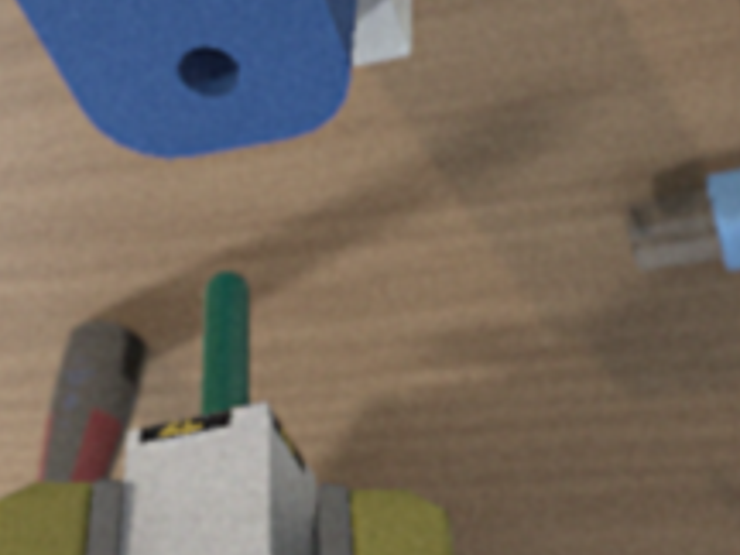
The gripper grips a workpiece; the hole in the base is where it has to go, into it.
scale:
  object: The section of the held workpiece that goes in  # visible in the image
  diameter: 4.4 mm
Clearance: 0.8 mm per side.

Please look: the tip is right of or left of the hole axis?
Right
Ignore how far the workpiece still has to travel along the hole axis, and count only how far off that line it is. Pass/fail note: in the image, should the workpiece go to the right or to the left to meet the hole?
To the left
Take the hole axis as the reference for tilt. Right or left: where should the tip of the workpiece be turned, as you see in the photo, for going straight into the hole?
right
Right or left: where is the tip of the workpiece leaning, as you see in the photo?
left
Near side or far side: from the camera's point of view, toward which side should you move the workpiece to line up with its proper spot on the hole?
Near side
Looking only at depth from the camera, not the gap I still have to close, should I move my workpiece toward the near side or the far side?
Toward the near side.
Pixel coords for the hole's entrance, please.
(209, 72)
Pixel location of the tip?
(227, 275)
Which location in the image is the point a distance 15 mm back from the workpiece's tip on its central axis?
(225, 409)
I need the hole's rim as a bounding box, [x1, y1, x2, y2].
[178, 48, 240, 96]
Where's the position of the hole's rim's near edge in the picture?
(213, 49)
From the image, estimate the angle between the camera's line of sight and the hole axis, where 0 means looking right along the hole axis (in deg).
41
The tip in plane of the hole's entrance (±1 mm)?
No
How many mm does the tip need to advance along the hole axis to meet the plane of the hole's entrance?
10 mm
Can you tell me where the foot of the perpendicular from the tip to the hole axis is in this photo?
(191, 147)
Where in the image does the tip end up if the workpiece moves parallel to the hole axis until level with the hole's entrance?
(241, 199)
